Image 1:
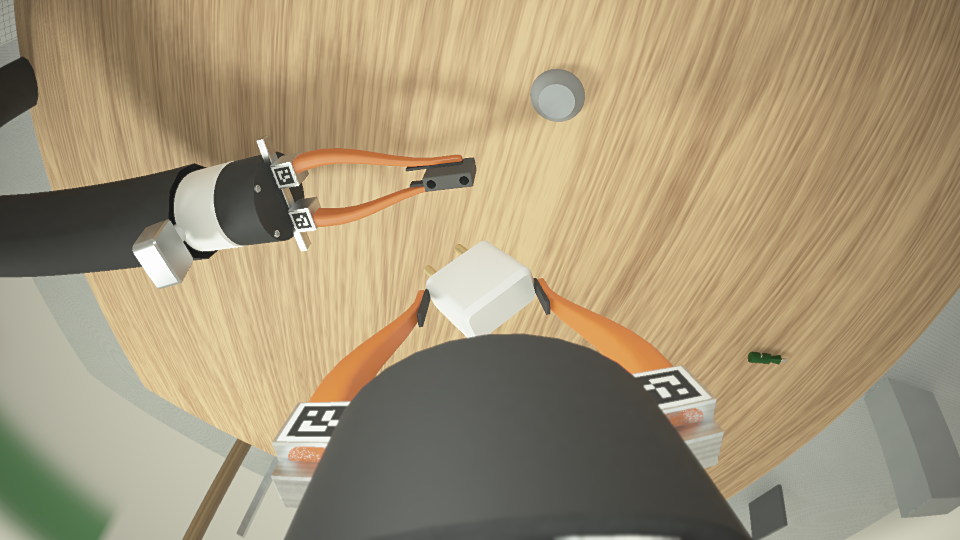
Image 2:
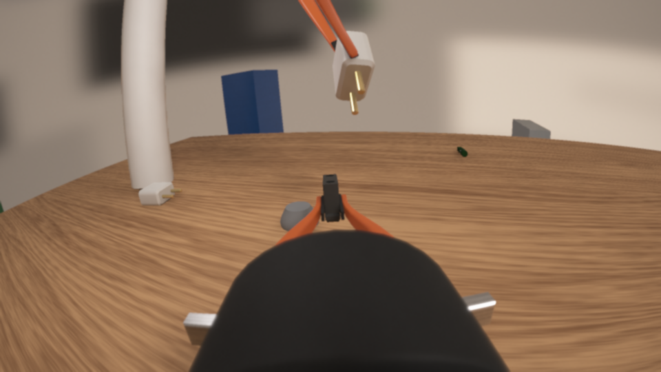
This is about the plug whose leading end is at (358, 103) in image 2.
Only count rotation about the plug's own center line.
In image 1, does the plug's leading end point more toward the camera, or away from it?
away

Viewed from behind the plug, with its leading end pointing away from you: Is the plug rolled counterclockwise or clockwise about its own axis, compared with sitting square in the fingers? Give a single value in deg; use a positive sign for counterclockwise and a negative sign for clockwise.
14.5
